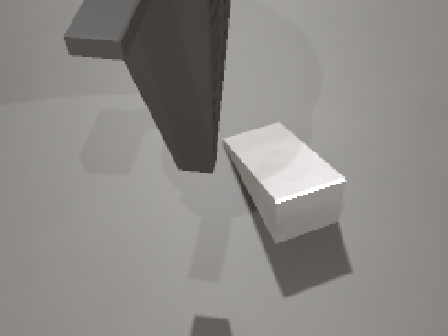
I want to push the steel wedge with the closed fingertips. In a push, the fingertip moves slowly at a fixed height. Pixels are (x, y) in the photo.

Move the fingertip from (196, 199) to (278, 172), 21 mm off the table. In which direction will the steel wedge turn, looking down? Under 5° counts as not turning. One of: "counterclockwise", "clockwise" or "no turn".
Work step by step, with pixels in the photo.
In the photo, it goes mostly right.
The center of mass is at (286, 180). Projected to the push's height, it's at (286, 169).
The push's line passes through the center of mass.
Pushing right, through the center of mass, slides it with almost no turn.
Answer: no turn
